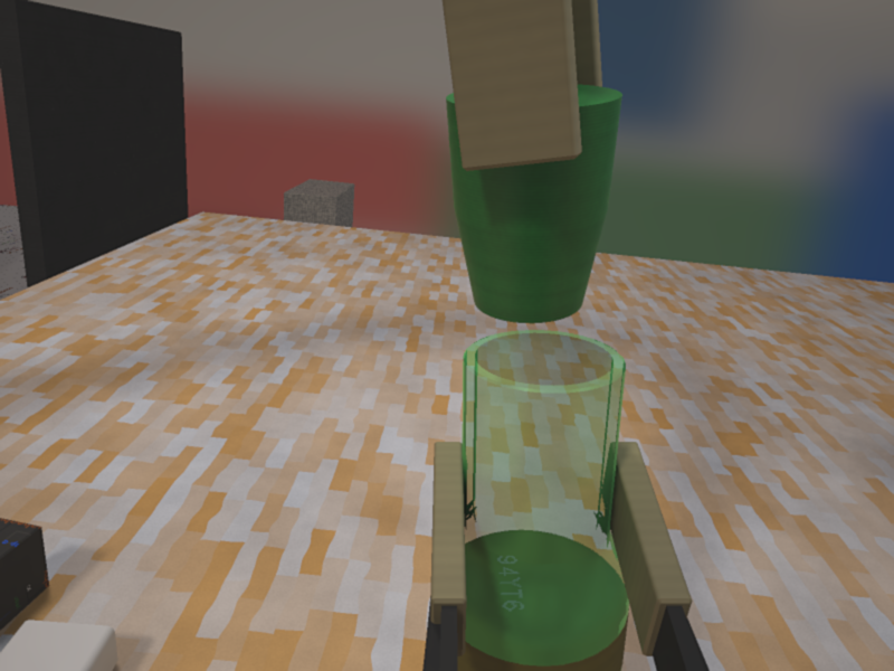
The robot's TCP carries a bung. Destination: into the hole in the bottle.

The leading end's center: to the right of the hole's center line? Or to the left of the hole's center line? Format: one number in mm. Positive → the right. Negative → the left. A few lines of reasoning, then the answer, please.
Leading end at (527, 299), hole at (543, 356)
Gap along the axis ≈ 12.3 mm
Pushed straight in, it lands at (525, 364)
Its miss has a component of 18.0 px to the left
Scale that way ≈ 5.46 px/mm
Offset = 18.0 / 5.46 = 3.3 mm
Answer: -3.3
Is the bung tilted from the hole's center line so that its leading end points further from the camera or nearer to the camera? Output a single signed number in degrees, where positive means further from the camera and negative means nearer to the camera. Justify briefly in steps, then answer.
If it were straight, the bung would be seen about 73° from end-on
It's seen about 66° from end-on
Its back end leans 73 - 66 = 7° nearer to the camera, so its leading end points further from the camera
Answer: 7
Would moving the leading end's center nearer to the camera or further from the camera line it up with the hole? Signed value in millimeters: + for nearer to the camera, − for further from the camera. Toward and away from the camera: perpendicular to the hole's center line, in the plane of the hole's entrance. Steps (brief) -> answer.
Leading end at (527, 299), hole at (543, 356)
Gap along the axis ≈ 12.3 mm
Pushed straight in, it lands at (525, 364)
Its miss has a component of 8.5 px nearer to the camera
Scale that way ≈ 2.07 px/mm
Offset = 8.5 / 2.07 = 4.1 mm
Answer: -4.1
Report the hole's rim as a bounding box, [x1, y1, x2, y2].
[475, 333, 613, 385]
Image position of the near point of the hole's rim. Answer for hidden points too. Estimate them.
(542, 385)
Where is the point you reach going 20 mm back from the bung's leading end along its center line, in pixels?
(530, 186)
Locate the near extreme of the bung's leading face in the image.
(526, 323)
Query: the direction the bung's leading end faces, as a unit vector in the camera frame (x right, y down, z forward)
[0.03, 0.89, 0.46]
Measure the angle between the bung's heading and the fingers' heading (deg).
11°
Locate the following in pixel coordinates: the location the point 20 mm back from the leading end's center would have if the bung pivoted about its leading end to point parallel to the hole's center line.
(533, 183)
